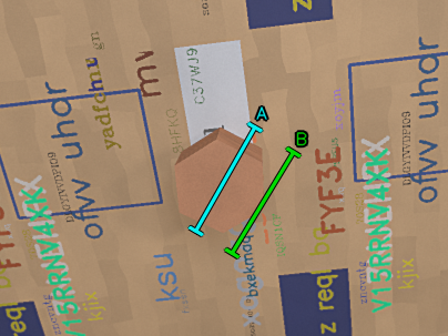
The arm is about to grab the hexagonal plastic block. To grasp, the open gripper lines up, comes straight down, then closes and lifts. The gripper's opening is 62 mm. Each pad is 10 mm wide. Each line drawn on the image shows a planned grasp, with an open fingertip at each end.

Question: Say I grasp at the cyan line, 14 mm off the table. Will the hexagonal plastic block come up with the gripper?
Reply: Yes
